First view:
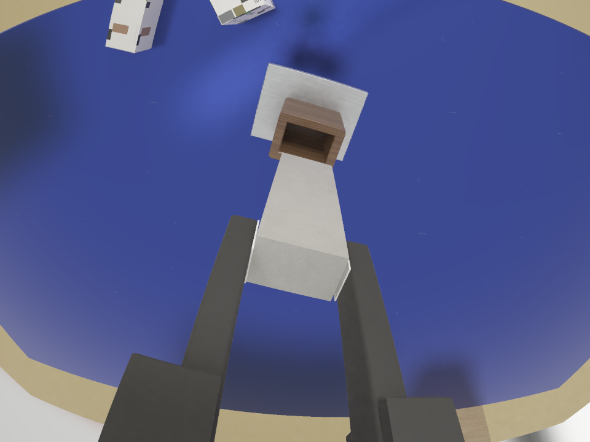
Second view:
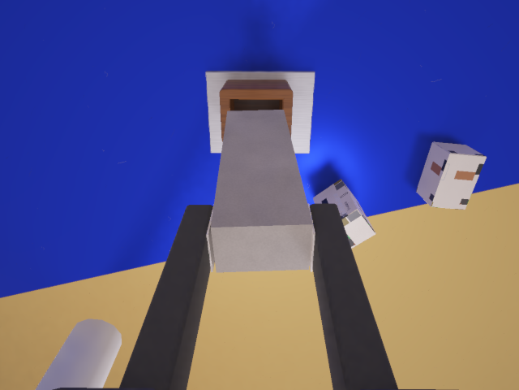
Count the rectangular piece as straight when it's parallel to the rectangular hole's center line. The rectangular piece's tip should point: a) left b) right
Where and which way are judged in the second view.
b

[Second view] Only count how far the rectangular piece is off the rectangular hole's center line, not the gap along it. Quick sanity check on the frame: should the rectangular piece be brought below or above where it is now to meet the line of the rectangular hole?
Below

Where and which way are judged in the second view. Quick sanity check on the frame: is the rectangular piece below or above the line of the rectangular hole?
Above

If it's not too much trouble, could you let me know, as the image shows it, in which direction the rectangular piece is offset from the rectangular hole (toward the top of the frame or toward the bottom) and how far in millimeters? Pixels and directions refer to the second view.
Toward the top of the frame, 5 mm

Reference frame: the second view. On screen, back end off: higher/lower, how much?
Lower, 8°

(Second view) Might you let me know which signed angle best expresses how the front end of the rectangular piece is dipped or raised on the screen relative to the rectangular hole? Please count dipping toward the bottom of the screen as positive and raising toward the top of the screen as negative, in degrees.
-8°

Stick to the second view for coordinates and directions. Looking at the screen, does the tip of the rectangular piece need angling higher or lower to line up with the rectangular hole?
Lower
